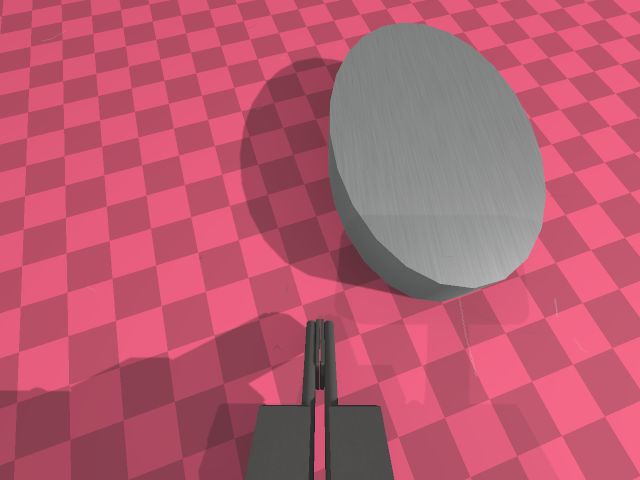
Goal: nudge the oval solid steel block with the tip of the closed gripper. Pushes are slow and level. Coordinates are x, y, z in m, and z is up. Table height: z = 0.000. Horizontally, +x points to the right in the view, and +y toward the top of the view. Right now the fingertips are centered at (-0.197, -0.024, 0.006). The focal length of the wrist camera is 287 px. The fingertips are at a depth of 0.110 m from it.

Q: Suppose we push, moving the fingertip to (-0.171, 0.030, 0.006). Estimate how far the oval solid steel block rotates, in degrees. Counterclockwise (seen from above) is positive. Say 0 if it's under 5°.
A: 0
